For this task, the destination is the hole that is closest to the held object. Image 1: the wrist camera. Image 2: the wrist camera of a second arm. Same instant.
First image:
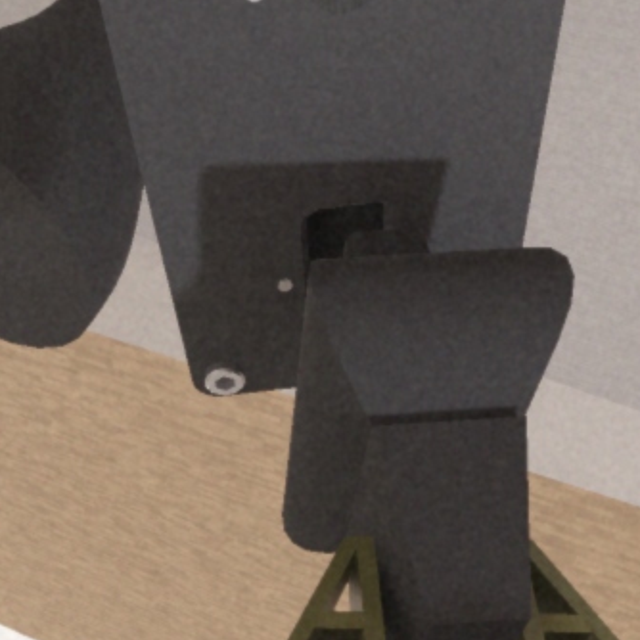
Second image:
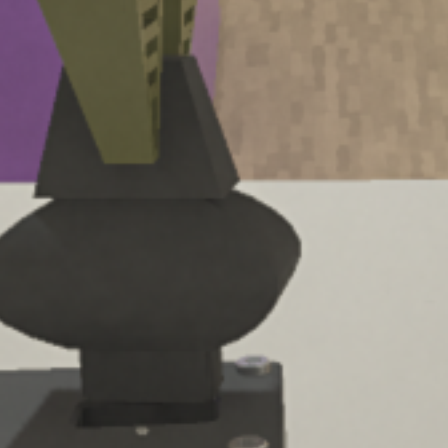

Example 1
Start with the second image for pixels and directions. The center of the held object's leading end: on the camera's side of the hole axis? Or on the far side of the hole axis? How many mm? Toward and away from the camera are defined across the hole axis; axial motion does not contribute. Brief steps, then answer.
The second image: tip at x=154, y=392, hole at x=146, y=410
The first image: tip at x=373, y=290, hole at x=351, y=276
Let g be the gap along the axis, d the offset away from the second image's camera, and s the offset to the right in the second image
s ≈ 1.5 mm
In the second image it looks 3.1 mm out along the axis: 0.93 g + 0.36 d = 3.1
In the first image it looks 2.9 mm across the axis (right is positive): 1.0 d + 0.03 s = 2.9
Solving: g = 2.2 mm, d = 2.9 mm
=> Far side, 2.9 mm
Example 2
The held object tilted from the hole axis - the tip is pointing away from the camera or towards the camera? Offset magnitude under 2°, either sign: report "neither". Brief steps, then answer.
If it were straight, the held object would be seen about 69° from end-on
It's seen about 72° from end-on
Its tail end leans 72 - 69 = 3° away from the camera, so its tip points towards the camera
=> Towards
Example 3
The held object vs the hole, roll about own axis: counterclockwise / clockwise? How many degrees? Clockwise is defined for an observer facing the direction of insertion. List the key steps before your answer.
Across its tip, its midline runs from x=91, y=391 to x=216, y=393
Matched to the hole, that would run from x=90, y=394 to x=217, y=390
So it's rolled about 8° clockwise
=> Clockwise, 8°
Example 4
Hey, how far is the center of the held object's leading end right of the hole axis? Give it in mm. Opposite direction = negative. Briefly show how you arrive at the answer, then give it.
Tip at x=154, y=392, hole at x=146, y=410
Gap along the axis ≈ 2.2 mm
Pushed straight in, it lands at x=155, y=404
Its miss has a component of 8.7 px right
Scale that way ≈ 5.75 px/mm
Offset = 8.7 / 5.75 = 1.5 mm
=> 1.5
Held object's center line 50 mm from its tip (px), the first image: x=447, y=601
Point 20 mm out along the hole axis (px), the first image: x=367, y=383
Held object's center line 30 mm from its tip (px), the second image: x=142, y=223
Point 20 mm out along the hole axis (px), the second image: x=137, y=300
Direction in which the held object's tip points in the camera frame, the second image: [0.01, 0.94, 0.33]
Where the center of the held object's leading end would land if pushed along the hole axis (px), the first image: x=372, y=279
